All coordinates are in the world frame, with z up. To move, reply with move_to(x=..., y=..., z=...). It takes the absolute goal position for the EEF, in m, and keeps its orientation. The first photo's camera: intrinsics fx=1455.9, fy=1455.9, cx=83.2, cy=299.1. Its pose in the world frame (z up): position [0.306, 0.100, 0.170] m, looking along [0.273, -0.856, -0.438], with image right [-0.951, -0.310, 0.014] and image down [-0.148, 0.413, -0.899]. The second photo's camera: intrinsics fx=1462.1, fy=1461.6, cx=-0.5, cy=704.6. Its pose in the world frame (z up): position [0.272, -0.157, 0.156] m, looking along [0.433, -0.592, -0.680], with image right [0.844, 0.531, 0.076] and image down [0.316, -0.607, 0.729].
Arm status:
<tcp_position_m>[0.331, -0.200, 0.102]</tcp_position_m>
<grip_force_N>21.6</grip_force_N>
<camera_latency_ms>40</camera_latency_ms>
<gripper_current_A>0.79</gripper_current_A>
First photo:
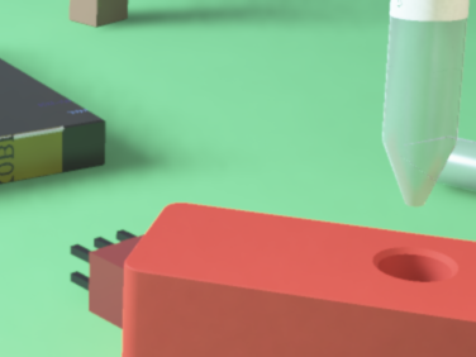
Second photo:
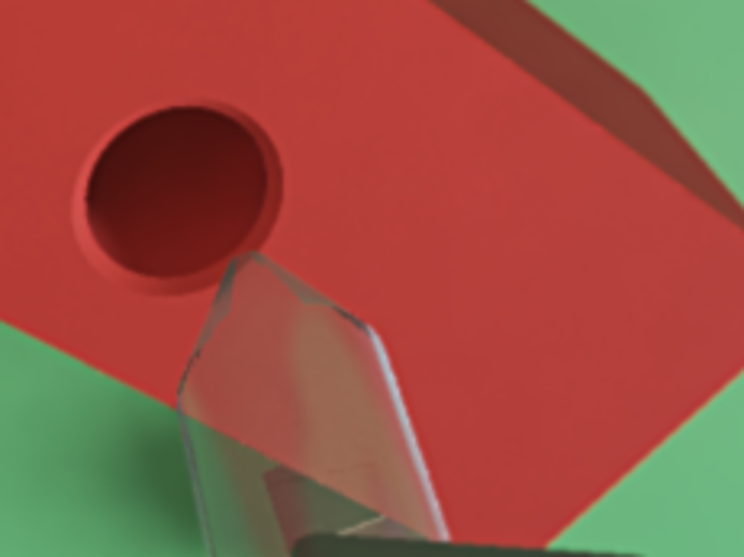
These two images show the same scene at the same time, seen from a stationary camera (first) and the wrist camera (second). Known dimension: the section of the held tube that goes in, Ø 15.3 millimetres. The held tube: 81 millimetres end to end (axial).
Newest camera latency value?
40 ms
